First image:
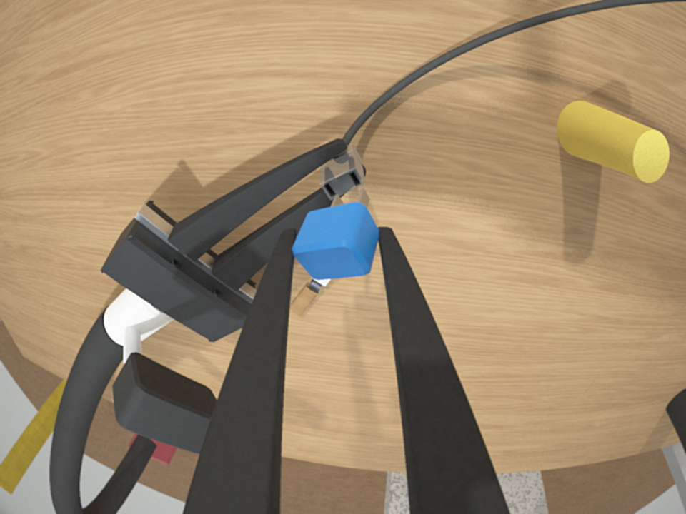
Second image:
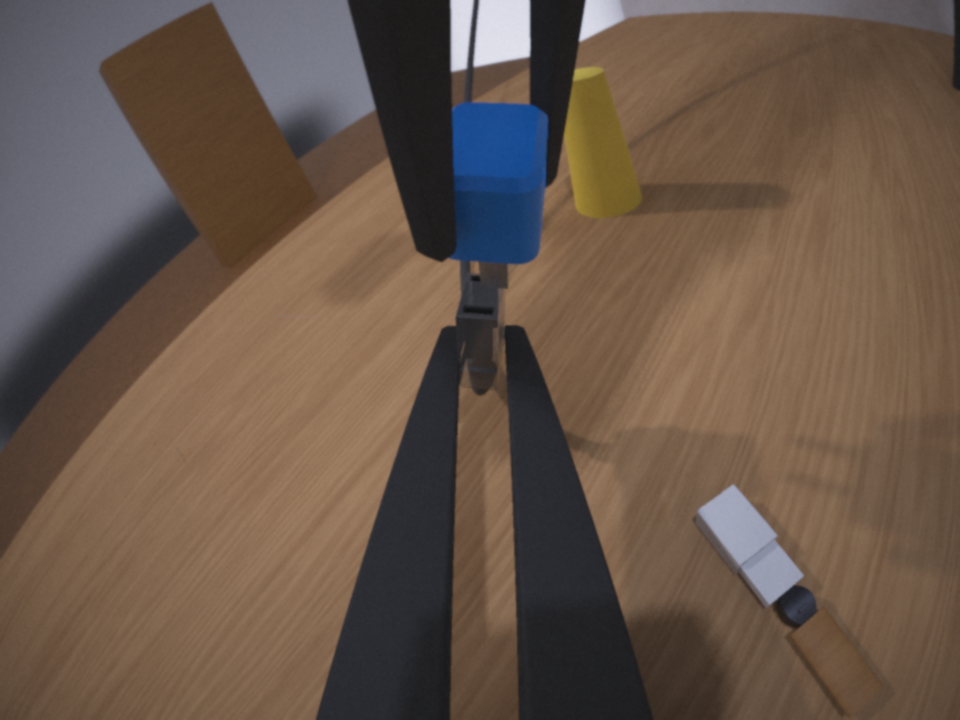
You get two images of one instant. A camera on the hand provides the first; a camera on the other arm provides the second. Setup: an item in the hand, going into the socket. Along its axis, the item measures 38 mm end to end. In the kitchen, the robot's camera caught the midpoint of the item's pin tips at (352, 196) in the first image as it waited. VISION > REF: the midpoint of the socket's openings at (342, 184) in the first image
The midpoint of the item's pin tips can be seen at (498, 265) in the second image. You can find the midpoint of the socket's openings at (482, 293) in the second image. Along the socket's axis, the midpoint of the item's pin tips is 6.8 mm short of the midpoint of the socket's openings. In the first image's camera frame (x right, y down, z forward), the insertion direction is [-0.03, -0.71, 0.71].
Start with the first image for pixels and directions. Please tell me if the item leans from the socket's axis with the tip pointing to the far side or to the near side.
Near side
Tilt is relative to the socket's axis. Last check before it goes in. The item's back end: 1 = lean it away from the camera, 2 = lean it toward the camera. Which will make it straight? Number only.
2
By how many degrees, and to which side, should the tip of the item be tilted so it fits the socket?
16° to the left
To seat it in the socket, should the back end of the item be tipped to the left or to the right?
right
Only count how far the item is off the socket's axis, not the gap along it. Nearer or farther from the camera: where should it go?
nearer
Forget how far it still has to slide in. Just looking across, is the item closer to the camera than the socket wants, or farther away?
farther away
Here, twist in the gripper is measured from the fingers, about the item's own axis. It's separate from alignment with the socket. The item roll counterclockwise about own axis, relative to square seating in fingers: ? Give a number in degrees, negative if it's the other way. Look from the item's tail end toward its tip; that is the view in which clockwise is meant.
27
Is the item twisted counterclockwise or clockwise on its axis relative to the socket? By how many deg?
Clockwise, 1°
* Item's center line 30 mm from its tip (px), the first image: (335, 247)
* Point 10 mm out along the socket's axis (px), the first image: (343, 197)
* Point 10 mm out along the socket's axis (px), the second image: (481, 260)
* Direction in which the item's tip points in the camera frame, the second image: [0.07, 0.46, 0.89]
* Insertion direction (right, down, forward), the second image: [0.01, 0.70, 0.72]
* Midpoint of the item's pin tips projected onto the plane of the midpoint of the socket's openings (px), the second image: (498, 287)
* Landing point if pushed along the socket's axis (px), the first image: (351, 188)
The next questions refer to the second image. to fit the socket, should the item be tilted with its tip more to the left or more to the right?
left
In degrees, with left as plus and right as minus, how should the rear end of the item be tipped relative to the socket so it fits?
-3°
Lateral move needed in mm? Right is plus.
-4.0 mm
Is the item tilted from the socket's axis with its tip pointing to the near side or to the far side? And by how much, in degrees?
Far side, 17°
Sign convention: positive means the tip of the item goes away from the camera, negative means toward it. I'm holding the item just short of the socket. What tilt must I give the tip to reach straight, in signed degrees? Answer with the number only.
-17
